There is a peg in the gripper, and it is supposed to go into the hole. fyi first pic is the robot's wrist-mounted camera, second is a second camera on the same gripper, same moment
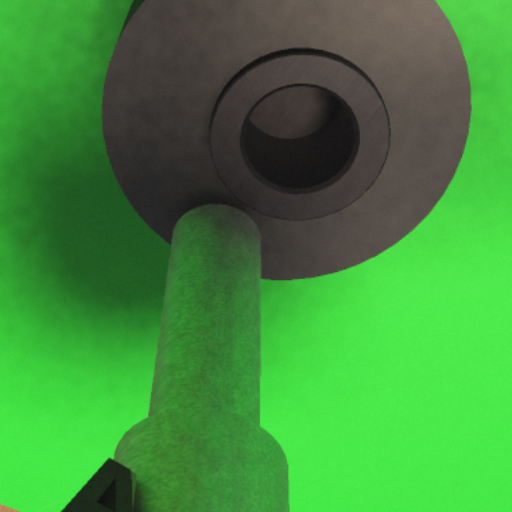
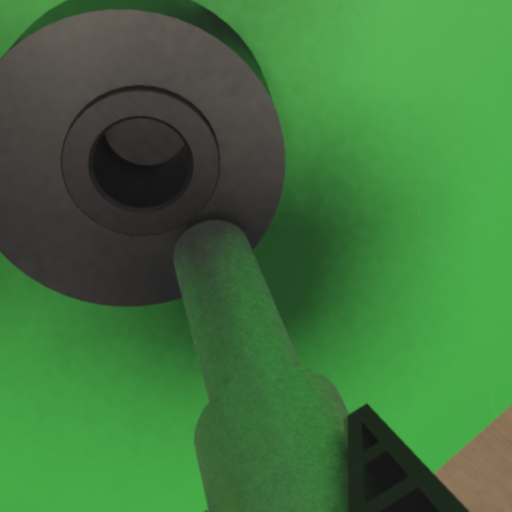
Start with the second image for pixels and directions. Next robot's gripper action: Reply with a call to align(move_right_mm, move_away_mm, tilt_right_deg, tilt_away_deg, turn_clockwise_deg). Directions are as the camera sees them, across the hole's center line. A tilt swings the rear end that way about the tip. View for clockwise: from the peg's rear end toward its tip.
align(-18.8, -23.5, -9, -4, 0)
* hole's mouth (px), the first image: (299, 140)
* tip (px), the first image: (216, 240)
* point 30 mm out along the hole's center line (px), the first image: (311, 198)
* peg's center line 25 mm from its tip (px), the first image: (211, 313)
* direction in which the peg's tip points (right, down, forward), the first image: [0.06, -0.54, 0.84]
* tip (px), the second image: (211, 253)
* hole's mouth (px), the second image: (141, 165)
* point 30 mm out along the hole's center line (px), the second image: (134, 214)
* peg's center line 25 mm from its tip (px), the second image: (230, 309)
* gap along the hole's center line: 3 mm
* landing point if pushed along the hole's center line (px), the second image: (211, 247)
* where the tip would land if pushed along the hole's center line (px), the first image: (216, 233)
